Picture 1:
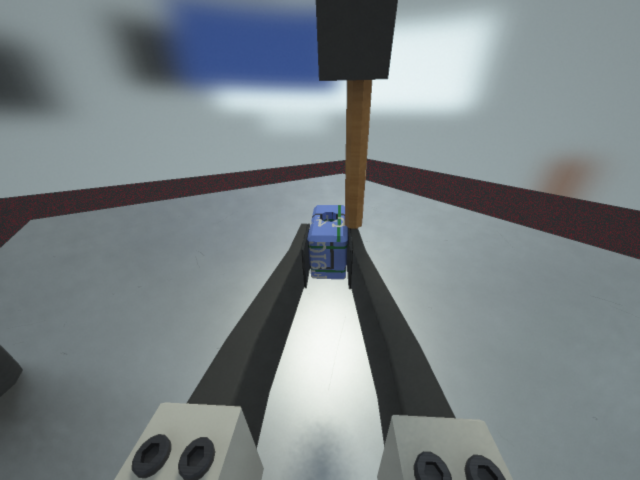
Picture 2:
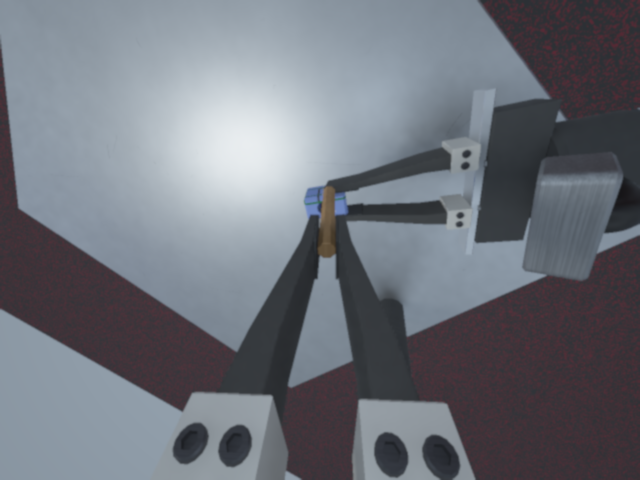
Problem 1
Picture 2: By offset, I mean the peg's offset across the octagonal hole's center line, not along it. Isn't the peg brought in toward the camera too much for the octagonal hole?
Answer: Yes
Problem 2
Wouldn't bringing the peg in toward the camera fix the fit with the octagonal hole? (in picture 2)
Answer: No
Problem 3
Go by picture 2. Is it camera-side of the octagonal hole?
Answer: Yes.
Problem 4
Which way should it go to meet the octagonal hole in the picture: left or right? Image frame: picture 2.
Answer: Left
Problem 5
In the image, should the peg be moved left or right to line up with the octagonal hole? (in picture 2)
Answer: Left
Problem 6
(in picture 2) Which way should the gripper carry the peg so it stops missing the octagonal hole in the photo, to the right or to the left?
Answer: It should carry it to the left.
